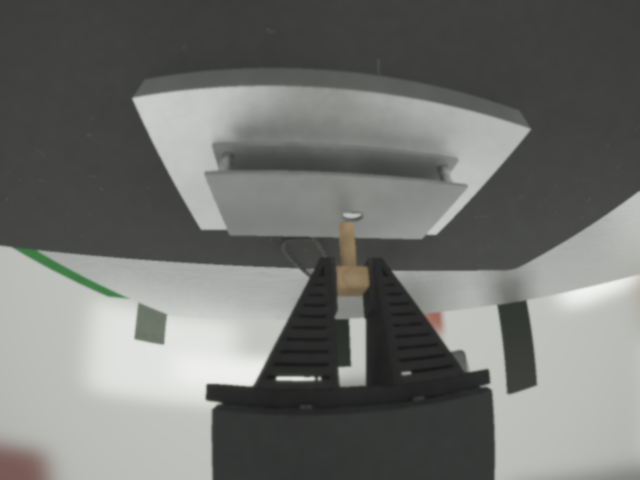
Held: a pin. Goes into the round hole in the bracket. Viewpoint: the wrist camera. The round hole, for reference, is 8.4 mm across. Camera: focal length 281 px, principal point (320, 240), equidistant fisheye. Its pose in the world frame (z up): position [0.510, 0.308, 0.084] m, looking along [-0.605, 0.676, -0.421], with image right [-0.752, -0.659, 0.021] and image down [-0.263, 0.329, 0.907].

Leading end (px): (345, 223)
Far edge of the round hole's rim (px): (353, 221)
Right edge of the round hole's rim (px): (362, 215)
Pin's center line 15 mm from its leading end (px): (348, 256)
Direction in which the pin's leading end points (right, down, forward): [-0.02, -0.87, 0.48]
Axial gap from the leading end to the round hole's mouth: 2.5 mm
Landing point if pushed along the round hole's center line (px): (345, 218)
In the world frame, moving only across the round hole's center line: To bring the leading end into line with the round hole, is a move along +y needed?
No
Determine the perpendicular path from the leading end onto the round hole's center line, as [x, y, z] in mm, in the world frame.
[-1.4, -3.0, 0.0]
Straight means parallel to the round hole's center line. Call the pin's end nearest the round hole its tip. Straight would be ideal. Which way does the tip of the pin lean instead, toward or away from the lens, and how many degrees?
Away from the lens, 4.1°
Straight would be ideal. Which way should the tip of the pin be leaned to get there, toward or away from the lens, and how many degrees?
Toward the lens, 4.1°
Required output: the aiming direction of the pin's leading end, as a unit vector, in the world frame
[-0.05, 0.05, -1.00]
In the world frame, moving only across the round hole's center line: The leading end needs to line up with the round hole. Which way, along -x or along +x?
-x
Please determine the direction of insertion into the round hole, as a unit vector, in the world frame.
[0.00, 0.00, -1.00]
